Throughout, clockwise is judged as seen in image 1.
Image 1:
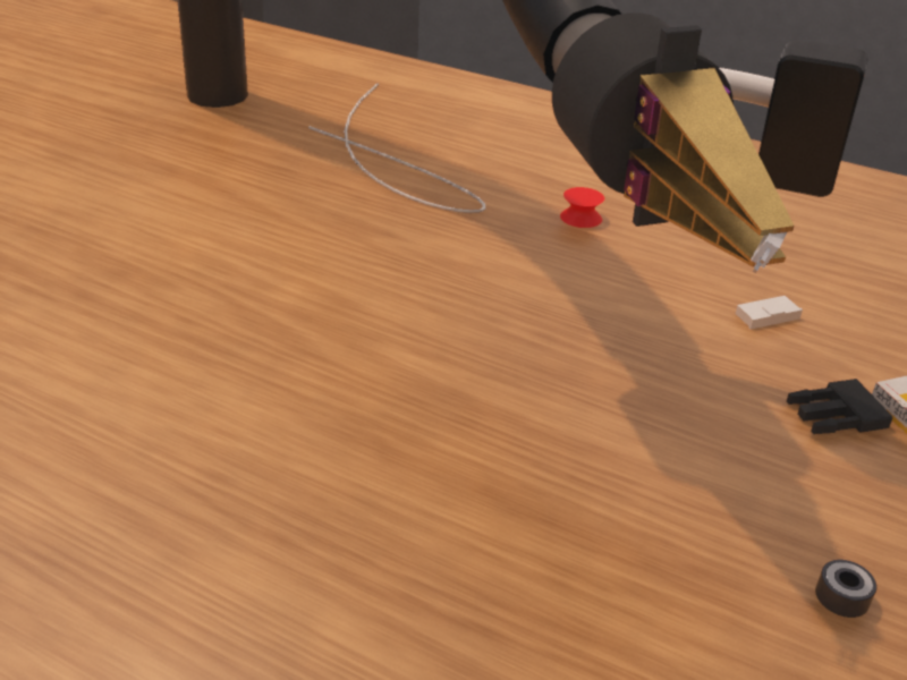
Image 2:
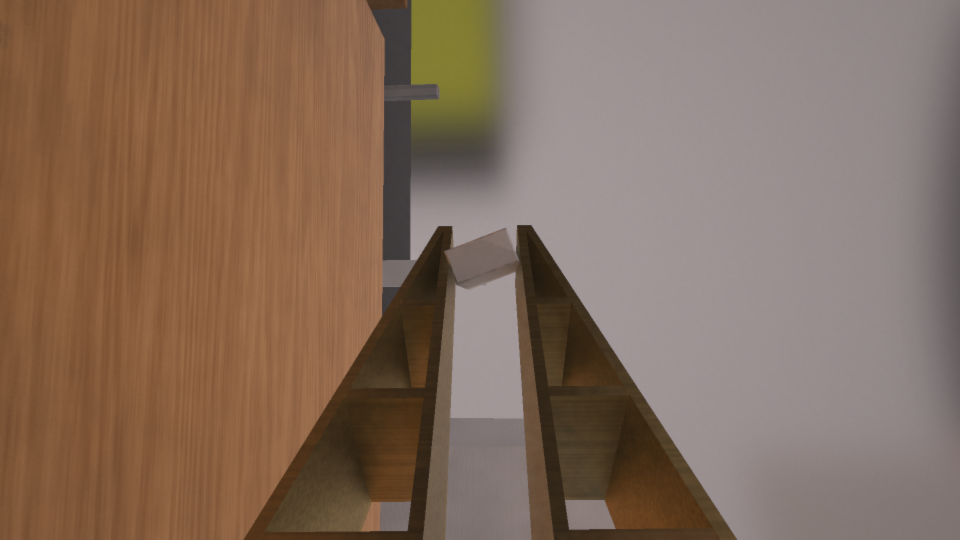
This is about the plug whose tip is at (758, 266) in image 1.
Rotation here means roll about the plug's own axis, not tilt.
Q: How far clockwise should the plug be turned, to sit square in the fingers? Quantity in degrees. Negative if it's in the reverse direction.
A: -20
